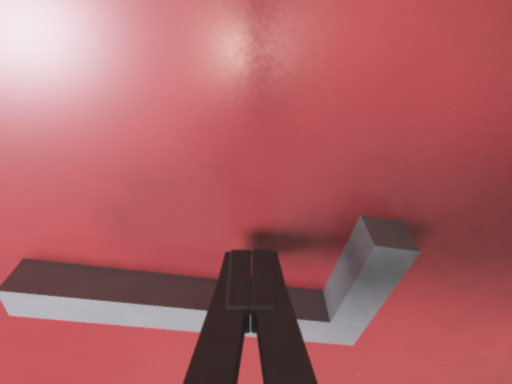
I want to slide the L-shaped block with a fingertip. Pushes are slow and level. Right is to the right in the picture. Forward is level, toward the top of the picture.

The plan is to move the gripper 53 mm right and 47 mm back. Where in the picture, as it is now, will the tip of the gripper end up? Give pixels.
(357, 325)

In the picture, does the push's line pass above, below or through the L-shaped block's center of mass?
Above it

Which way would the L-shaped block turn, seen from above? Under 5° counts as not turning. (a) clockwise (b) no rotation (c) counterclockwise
a
